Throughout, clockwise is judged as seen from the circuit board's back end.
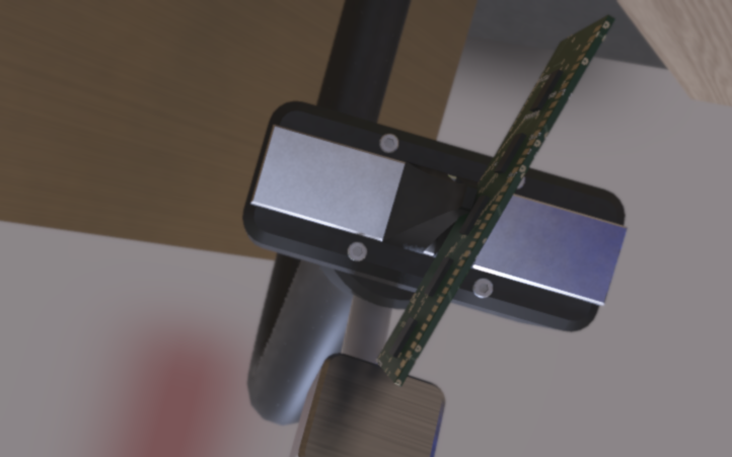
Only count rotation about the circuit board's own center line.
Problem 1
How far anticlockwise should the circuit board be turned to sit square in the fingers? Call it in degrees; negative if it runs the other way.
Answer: -13
